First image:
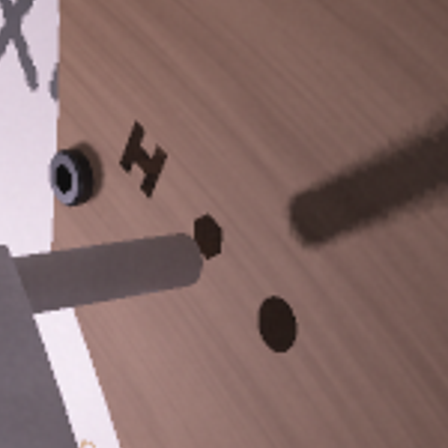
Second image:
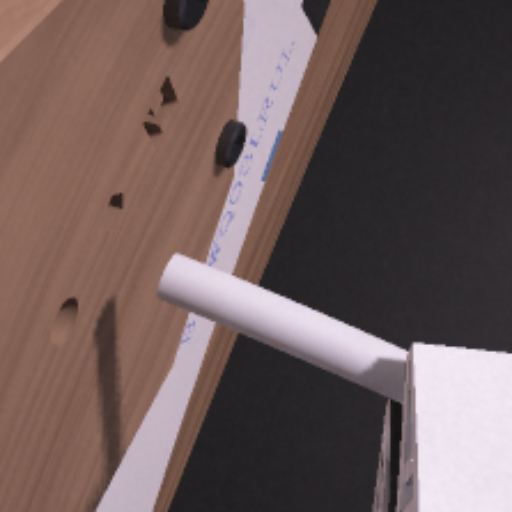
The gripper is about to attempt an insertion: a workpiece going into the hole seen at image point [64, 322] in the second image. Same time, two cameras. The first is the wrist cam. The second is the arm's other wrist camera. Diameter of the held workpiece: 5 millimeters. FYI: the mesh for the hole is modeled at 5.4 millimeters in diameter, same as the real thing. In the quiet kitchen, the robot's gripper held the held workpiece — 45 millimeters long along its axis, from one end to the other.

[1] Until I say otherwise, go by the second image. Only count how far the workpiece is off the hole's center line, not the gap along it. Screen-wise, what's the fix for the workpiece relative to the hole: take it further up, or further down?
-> Take it further down on the screen.
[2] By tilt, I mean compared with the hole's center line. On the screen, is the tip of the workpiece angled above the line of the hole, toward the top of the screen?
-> Yes
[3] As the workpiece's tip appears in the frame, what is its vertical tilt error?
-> Tip tilted up
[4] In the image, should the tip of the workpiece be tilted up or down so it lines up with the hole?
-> down
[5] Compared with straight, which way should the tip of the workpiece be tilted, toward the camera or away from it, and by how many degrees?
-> Away from the camera, 4.5°
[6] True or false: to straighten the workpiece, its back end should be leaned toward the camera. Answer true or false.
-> true
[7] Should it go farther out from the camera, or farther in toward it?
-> Farther in toward the camera, 3.0 mm.
